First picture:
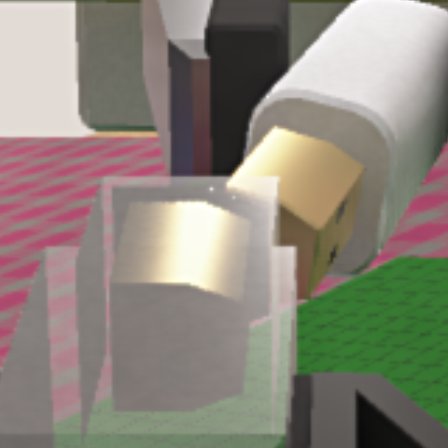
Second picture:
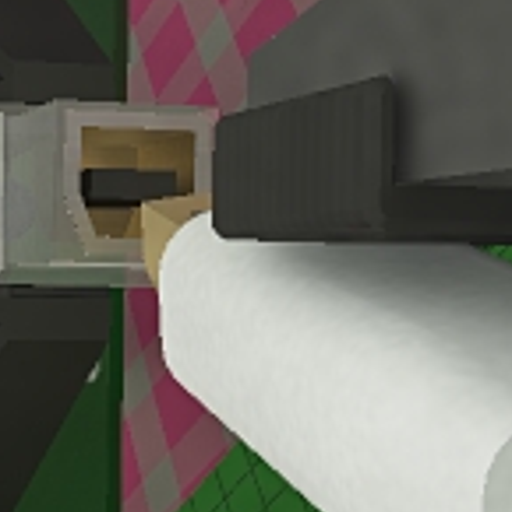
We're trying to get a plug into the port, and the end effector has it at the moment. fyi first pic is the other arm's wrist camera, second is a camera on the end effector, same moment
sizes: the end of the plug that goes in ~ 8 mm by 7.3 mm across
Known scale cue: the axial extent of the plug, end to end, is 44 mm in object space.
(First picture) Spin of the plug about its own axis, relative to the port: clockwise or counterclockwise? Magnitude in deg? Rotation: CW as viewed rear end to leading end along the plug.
10° counterclockwise
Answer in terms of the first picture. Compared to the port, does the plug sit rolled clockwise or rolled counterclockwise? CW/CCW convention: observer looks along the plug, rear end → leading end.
Counterclockwise
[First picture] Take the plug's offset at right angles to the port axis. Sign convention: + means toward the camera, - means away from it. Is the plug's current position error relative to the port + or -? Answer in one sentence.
The error is -.
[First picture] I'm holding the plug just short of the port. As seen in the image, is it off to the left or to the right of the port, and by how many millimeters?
To the right, 4.8 mm
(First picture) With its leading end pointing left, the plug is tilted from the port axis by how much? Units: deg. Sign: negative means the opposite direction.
+15
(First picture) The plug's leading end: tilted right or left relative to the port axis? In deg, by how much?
15° left
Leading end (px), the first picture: (265, 251)
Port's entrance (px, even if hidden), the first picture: (191, 262)
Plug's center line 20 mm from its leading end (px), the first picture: (341, 149)
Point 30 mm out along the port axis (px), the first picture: (219, 104)
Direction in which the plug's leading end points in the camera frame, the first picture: [-0.26, 0.27, -0.93]
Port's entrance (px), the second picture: (137, 183)
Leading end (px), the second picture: (199, 245)
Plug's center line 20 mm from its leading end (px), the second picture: (334, 332)
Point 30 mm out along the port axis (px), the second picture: (338, 142)
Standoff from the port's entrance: 6.4 mm
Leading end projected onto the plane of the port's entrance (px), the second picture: (164, 248)
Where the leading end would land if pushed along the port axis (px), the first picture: (261, 291)
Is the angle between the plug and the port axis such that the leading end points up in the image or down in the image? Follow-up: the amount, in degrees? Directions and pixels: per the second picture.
15° up
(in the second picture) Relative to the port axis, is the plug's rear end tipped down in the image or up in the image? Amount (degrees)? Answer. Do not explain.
15° down
